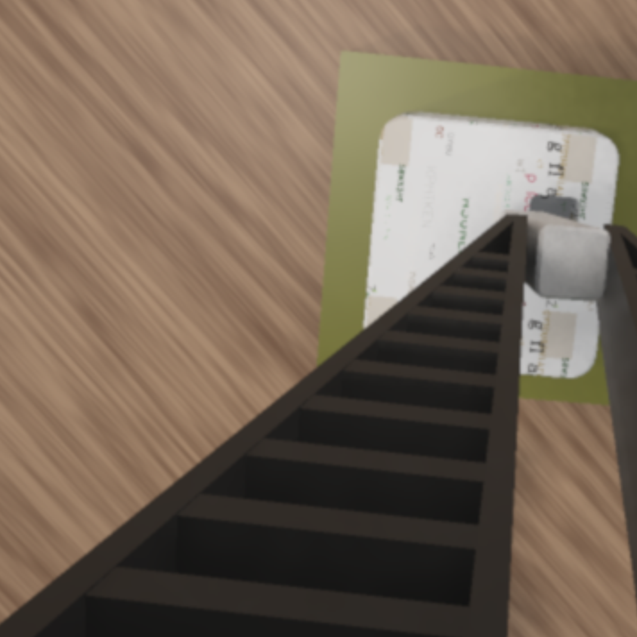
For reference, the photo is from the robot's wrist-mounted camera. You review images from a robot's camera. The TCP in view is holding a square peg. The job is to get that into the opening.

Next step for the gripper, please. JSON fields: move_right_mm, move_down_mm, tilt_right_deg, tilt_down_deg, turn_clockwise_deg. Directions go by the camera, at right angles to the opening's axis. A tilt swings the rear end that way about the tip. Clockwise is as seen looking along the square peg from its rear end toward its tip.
{"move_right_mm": 9.4, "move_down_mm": -0.7, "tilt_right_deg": -5, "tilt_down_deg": 7, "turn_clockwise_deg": 0}

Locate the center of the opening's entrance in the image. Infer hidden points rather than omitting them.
(553,220)

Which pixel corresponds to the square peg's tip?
(522,236)

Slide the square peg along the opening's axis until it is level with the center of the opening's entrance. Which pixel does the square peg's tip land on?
(519,223)

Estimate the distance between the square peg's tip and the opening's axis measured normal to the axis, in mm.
9.4 mm
